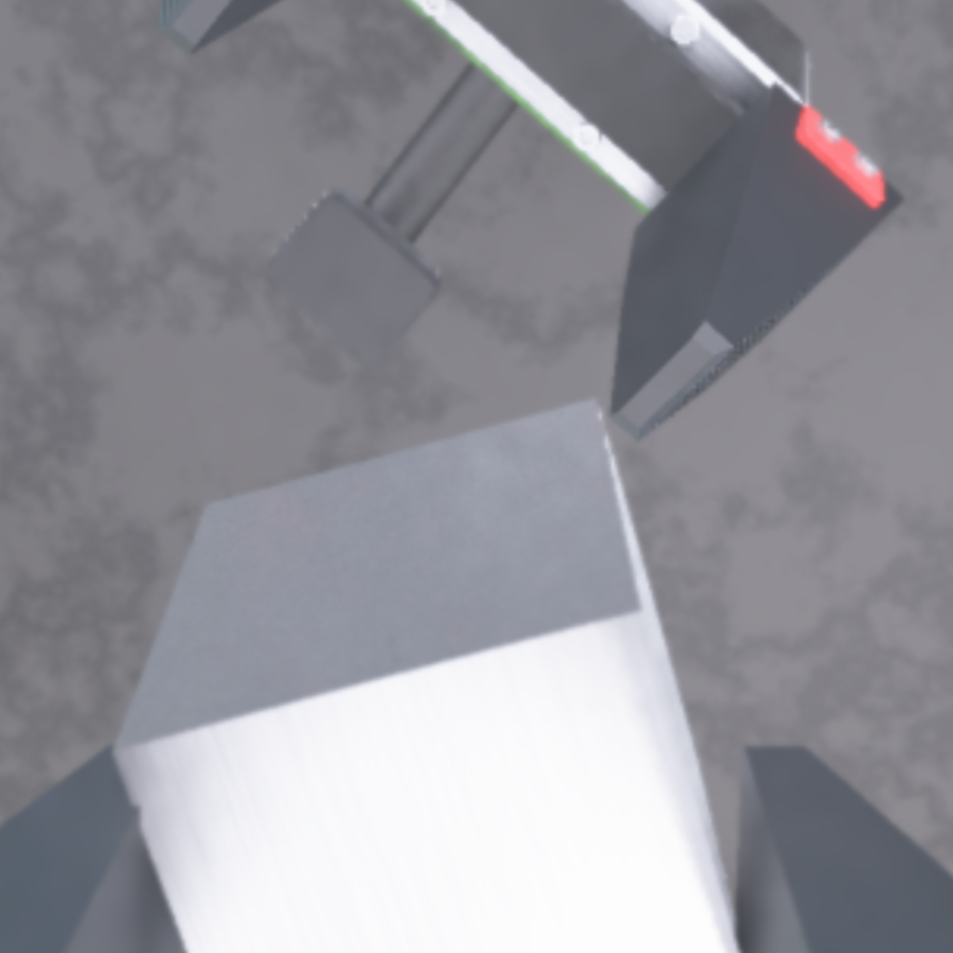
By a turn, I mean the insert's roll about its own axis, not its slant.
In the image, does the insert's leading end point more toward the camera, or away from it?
away
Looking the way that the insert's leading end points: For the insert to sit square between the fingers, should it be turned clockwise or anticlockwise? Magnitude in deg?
16 degrees clockwise
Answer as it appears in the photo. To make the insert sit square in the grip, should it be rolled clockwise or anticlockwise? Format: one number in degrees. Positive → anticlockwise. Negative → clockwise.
-16
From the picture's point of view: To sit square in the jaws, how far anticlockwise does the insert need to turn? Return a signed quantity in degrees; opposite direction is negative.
-16
